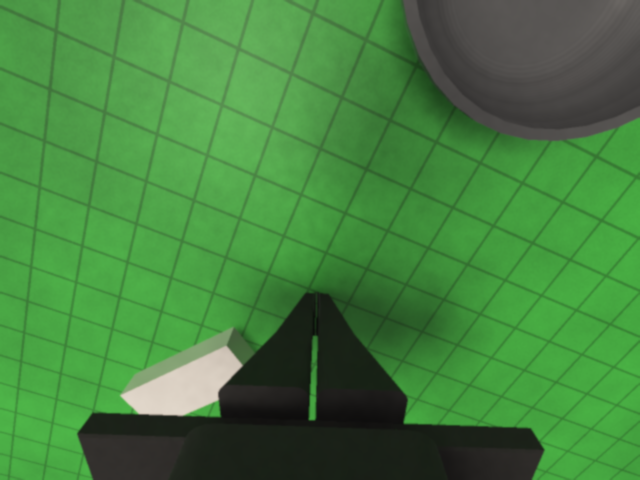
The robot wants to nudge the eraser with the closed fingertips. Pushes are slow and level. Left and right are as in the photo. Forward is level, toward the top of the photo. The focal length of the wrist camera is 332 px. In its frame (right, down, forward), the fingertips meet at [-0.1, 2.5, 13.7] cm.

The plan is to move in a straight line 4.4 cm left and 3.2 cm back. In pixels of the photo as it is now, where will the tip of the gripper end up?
[218, 362]

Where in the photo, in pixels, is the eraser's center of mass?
[193, 378]

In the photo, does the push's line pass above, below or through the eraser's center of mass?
Through it

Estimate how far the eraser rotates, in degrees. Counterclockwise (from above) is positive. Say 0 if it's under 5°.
0

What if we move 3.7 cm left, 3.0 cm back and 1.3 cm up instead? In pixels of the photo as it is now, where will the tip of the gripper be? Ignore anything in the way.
[227, 379]

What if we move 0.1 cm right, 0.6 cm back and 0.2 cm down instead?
[318, 311]
